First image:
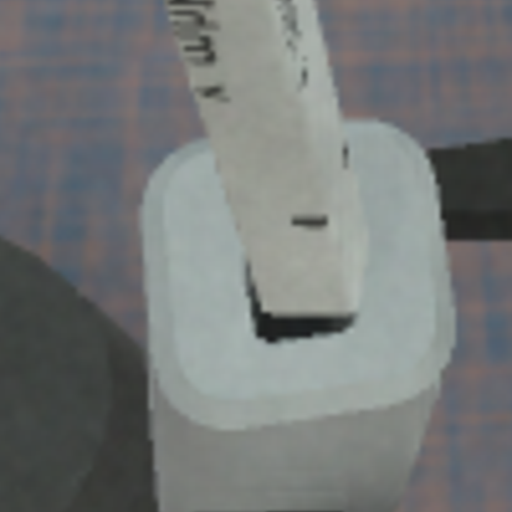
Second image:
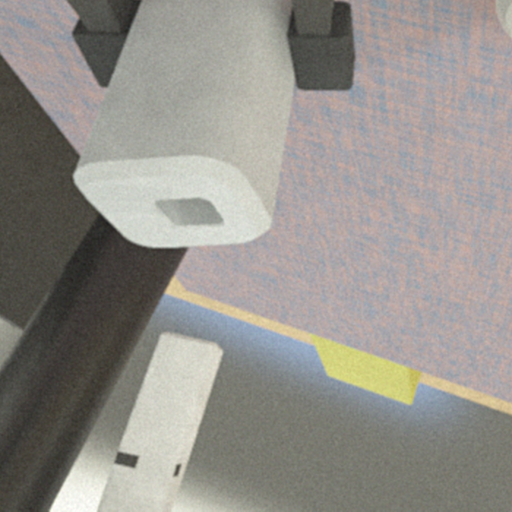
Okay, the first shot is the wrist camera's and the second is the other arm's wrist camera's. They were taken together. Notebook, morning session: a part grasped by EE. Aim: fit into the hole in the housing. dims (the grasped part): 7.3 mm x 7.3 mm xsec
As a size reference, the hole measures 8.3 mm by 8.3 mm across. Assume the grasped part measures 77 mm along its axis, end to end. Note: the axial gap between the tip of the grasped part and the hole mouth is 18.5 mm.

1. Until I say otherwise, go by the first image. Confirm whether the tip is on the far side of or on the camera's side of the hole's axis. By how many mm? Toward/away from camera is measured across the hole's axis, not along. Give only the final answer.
Camera's side, 4.8 mm
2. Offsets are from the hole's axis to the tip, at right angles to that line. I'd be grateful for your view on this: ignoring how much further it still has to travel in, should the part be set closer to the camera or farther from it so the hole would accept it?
farther
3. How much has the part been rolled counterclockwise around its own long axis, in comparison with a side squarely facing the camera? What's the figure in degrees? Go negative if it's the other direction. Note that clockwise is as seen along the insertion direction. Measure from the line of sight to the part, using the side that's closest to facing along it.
-23
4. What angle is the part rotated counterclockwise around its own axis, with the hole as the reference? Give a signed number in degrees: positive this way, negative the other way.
-15
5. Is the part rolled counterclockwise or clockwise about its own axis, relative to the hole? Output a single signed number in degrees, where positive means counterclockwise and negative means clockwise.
-15
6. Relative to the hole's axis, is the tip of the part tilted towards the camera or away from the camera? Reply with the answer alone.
Towards
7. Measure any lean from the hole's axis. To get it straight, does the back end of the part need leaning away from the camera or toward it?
Toward the camera
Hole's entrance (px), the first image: (301, 287)
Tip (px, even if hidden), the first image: (316, 273)
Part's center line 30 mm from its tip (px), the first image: (254, 48)
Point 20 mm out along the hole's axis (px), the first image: (312, 204)
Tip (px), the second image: (194, 340)
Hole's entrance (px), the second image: (189, 213)
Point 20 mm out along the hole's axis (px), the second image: (154, 352)
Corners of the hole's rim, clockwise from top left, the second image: (151, 201), (206, 198), (226, 225), (174, 228)
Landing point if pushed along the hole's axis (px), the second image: (221, 212)
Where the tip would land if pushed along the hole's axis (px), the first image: (305, 345)
